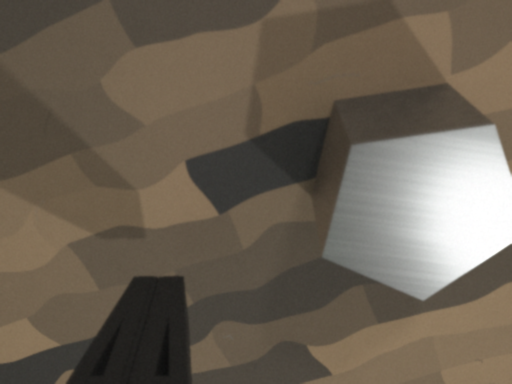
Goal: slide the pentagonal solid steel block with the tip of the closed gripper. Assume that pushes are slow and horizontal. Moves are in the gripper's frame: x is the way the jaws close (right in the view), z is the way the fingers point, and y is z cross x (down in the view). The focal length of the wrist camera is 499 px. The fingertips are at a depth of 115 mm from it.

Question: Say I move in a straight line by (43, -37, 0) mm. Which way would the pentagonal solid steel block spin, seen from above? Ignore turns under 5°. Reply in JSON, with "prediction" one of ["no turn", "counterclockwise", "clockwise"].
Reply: {"prediction": "clockwise"}

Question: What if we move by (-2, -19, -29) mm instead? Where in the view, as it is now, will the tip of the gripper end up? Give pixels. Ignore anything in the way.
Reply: (103, 329)

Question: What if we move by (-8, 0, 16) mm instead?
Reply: (142, 257)
